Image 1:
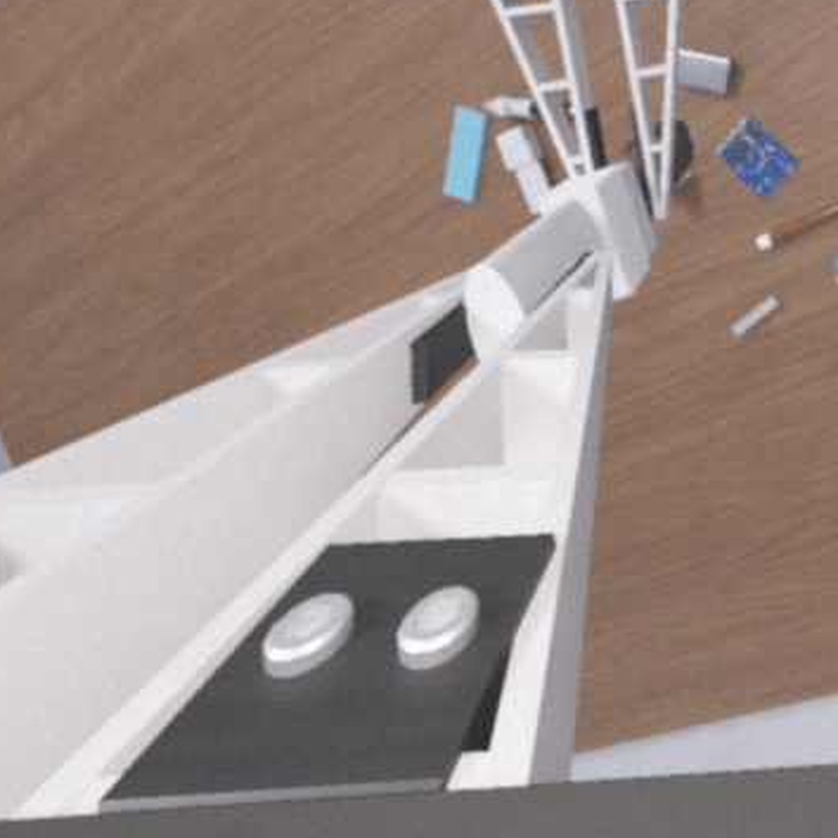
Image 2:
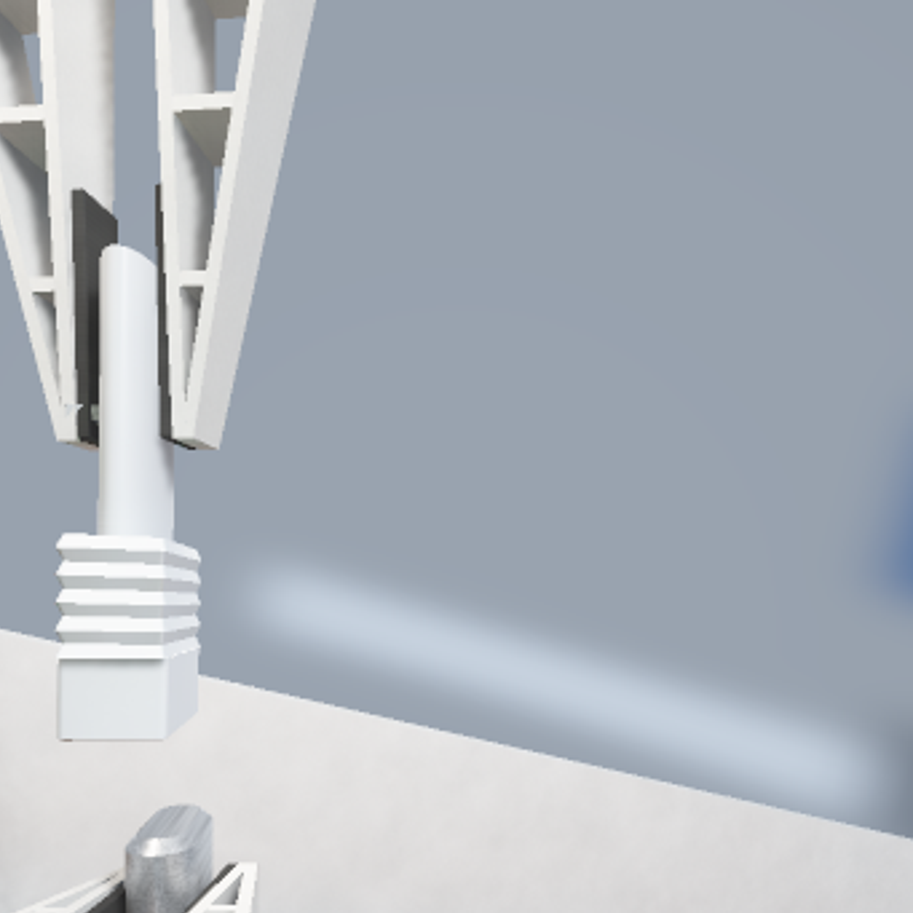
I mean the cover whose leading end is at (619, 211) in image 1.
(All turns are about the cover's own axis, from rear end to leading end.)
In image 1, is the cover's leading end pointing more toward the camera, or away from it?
away
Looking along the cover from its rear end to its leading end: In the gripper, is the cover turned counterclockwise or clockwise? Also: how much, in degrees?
counterclockwise, 15.8 degrees
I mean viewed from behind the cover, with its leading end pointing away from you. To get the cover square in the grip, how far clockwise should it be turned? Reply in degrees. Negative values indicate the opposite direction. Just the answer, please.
15.8
